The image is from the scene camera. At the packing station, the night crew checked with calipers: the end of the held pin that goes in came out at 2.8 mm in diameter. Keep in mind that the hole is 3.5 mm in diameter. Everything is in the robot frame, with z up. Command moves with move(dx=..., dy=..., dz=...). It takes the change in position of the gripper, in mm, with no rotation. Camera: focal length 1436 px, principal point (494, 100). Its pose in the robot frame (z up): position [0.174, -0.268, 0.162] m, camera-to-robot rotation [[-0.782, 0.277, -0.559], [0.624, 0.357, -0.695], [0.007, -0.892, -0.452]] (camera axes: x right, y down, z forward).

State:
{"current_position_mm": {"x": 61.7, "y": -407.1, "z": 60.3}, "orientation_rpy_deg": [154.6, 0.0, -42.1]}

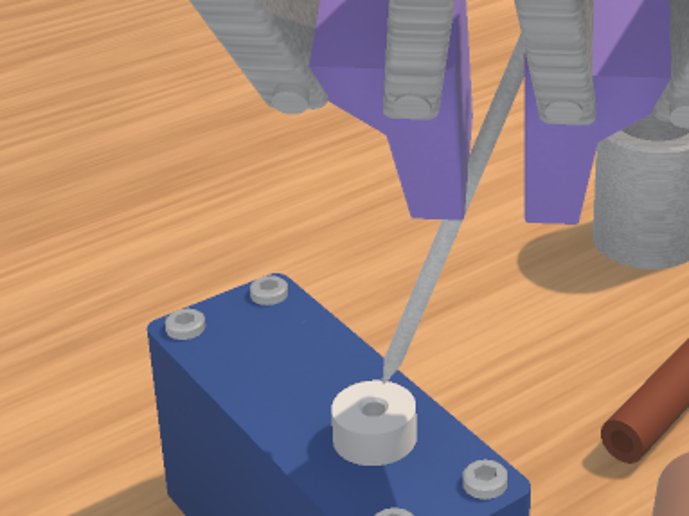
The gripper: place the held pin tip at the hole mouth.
move(dx=2.9, dy=1.5, dz=-2.1)
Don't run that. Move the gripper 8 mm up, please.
move(dx=0.0, dy=0.0, dz=8.0)
